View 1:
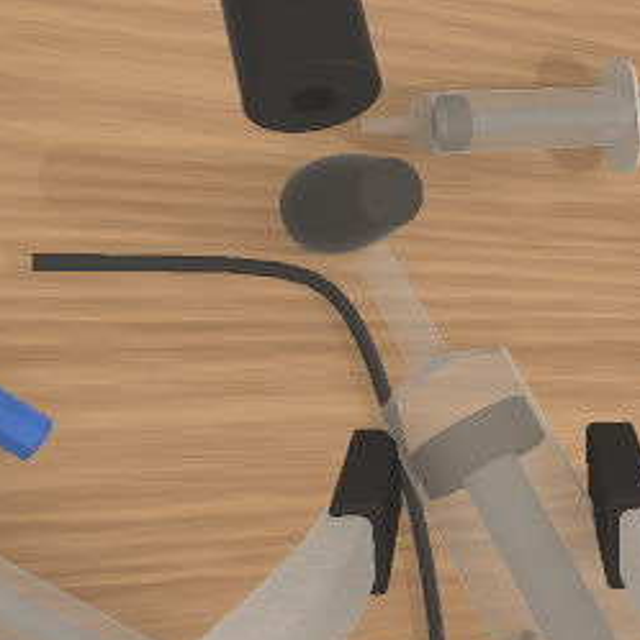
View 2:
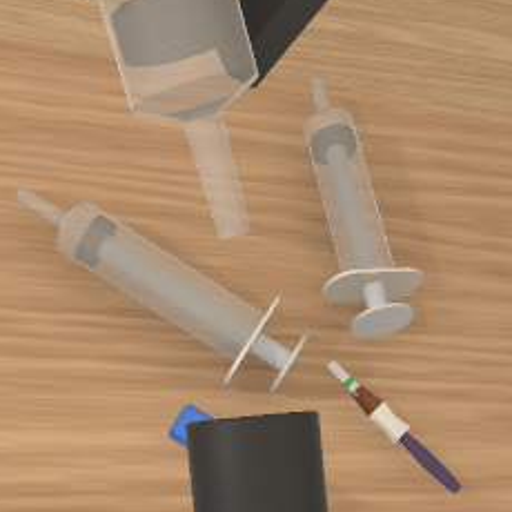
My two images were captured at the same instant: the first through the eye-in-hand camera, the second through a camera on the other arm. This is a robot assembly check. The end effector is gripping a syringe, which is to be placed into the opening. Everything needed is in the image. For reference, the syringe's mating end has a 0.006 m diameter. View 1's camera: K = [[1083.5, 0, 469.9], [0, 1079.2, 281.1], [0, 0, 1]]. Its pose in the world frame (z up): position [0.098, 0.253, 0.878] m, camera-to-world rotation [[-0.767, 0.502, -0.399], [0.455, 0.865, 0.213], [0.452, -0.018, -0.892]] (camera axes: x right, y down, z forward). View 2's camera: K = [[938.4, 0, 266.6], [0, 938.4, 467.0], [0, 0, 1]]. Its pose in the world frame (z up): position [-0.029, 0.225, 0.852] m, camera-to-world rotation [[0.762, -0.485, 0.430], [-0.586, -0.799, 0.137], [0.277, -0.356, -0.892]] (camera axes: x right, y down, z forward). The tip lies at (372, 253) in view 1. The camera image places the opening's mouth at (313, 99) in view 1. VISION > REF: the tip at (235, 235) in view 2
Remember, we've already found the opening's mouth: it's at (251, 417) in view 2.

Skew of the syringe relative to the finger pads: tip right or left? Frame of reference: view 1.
Left
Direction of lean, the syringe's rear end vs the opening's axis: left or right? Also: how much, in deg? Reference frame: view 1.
Right, 14.0 degrees
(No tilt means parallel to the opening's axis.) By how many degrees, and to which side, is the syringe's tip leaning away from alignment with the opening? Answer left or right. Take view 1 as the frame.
14.0 degrees, left
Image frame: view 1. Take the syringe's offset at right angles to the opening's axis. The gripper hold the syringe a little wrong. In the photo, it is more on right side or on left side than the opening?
Right side
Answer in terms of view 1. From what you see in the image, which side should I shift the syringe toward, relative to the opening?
The left
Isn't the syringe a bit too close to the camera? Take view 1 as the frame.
Yes
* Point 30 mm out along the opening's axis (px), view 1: (356, 281)
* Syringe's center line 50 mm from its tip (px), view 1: (546, 576)
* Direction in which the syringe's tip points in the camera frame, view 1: [-0.47, -0.84, 0.26]
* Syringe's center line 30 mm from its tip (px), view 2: (177, 32)
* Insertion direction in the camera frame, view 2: [0.10, 0.99, 0.04]
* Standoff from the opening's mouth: 28 mm
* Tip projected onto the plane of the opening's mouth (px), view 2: (252, 416)
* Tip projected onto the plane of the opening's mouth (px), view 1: (331, 83)
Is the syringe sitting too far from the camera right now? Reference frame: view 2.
No
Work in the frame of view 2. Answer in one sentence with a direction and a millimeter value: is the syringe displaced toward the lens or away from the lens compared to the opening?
It is displaced 5 mm toward the lens.
